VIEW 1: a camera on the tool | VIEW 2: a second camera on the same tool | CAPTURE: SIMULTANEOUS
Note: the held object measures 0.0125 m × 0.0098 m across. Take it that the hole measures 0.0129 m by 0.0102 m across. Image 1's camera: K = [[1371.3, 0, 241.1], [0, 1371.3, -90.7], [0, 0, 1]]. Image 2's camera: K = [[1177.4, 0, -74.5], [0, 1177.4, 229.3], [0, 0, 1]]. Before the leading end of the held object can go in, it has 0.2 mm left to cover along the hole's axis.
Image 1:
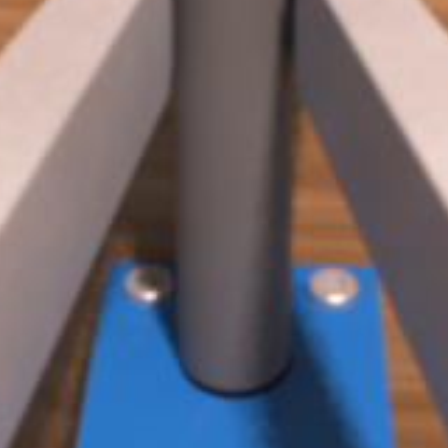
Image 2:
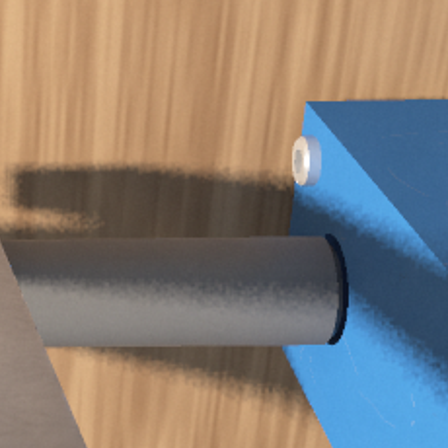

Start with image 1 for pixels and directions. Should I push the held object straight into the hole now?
Yes. It's lined up and straight, so push it straight in.
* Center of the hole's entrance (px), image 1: (235, 357)
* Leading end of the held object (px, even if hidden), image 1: (234, 356)
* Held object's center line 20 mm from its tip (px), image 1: (234, 210)
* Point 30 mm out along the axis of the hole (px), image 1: (235, 133)
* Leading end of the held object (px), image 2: (327, 290)
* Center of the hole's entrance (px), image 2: (329, 289)
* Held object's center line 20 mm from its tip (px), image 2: (153, 292)
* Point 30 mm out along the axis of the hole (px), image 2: (68, 292)
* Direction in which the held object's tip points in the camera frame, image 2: [1.00, -0.01, -0.02]
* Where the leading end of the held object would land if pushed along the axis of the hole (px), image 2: (329, 290)
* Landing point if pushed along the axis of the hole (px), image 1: (234, 358)
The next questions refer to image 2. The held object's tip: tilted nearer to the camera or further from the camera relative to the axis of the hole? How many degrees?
1° nearer
